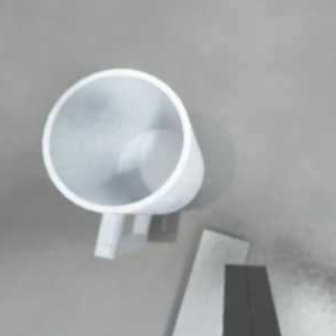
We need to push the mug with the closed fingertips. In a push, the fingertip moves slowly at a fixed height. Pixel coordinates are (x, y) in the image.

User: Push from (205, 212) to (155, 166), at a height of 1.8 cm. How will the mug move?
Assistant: It slides, and turns counterclockwise by about 15° (seen from above).
